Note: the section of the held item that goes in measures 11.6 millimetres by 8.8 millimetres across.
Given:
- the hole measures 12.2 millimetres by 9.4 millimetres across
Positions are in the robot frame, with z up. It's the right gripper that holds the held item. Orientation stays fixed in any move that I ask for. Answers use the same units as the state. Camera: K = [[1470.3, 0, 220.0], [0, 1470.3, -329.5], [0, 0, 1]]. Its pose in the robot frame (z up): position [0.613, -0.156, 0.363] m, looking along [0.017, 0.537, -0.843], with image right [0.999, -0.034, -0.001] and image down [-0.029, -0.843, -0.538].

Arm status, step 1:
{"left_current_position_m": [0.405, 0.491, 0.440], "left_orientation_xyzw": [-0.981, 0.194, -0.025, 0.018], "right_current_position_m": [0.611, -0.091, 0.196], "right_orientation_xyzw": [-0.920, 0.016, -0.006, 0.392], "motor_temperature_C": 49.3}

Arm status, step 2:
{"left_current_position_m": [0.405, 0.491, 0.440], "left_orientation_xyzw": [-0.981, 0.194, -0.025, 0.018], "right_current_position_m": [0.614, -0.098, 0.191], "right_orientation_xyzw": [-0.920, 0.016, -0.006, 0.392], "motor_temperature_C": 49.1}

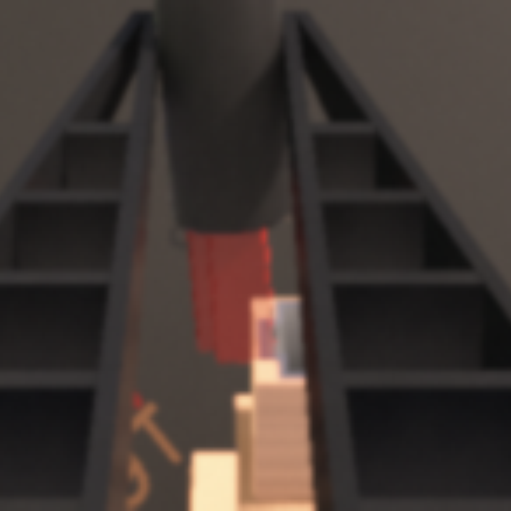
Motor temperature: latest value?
49.1 C
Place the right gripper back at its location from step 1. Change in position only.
[-0.003, 0.007, 0.005]
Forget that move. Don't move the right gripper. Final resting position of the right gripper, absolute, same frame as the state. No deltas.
[0.614, -0.098, 0.191]
